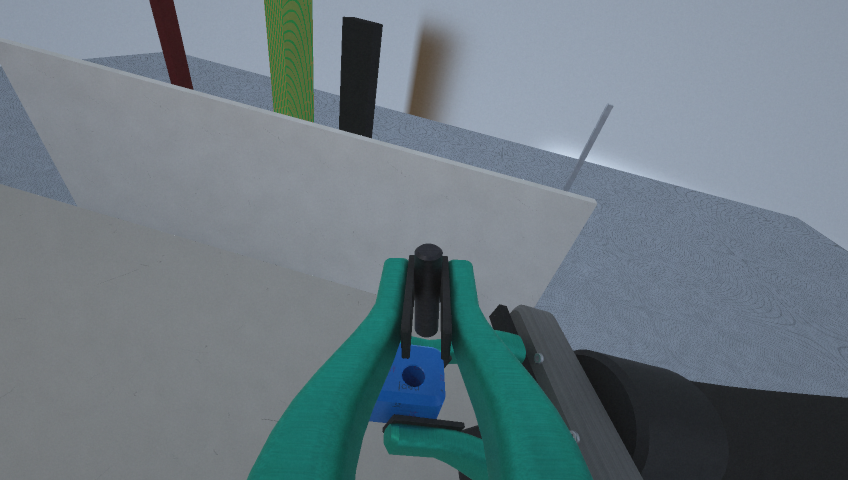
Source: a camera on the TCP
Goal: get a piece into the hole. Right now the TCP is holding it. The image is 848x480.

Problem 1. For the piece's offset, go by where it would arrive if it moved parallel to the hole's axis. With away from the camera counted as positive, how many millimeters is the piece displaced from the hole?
1 mm
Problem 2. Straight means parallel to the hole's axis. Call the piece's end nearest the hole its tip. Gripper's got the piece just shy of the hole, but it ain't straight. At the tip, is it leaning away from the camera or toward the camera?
Away
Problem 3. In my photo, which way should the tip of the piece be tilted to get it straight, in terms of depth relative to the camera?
Toward the camera
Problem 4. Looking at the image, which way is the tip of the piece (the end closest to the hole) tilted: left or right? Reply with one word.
right
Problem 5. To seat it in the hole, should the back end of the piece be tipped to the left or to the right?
right
